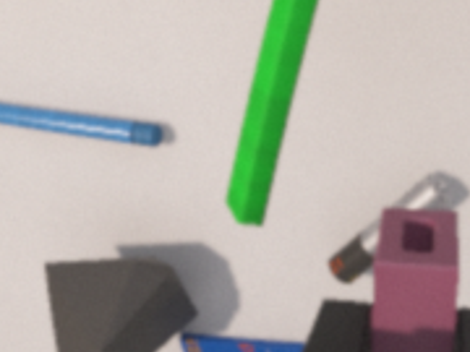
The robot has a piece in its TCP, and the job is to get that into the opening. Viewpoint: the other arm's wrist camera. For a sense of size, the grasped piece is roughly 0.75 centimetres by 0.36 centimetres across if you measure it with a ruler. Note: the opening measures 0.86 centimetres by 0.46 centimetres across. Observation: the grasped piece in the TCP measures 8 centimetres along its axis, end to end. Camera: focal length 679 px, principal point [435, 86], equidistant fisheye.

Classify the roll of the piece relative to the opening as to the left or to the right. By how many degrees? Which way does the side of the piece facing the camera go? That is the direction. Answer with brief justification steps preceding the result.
Across its tip, its midline runs from [230, 211] to [257, 214]
Matched to the opening, that would run from [230, 208] to [257, 216]
So it's rolled about 29° to the right
Answer: 29° right
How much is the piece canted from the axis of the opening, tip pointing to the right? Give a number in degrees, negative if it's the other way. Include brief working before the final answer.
Tip at [243, 212]
20 mm back along its center line: [279, 61]
If it were straight, that would be at [234, 62]
The difference has a component of 40.7 px to the right
At about 8.36 px/mm, that's 40.7 / 8.36 = 4.9 mm
Its back end leans asin(4.9 / 20) = 14° that way, so its tip points to the left
Answer: -14
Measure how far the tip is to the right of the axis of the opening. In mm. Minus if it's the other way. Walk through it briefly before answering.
Tip at [243, 212], opening at [418, 234]
Gap along the axis ≈ 8.4 mm
Pushed straight in, it lands at [248, 266]
Its miss has a component of 171.2 px to the left
Scale that way ≈ 7.25 px/mm
Offset = 171.2 / 7.25 = 23.6 mm
Answer: -23.6
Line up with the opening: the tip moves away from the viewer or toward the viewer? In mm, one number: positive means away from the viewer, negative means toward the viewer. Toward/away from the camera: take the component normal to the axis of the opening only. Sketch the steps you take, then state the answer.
Tip at [243, 212], opening at [418, 234]
Gap along the axis ≈ 8.4 mm
Pushed straight in, it lands at [248, 266]
Its miss has a component of 31.8 px toward the viewer
Scale that way ≈ 4.04 px/mm
Offset = 31.8 / 4.04 = 7.9 mm
Answer: 7.9
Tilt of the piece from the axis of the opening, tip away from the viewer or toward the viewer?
Toward
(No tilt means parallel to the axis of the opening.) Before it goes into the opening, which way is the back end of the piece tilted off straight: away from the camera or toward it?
The back end is tilted 11° away from the camera.
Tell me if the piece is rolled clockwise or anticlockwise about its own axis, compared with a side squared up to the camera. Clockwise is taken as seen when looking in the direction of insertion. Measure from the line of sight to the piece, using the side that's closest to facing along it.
Anticlockwise
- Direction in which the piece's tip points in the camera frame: [-0.27, 0.95, 0.13]
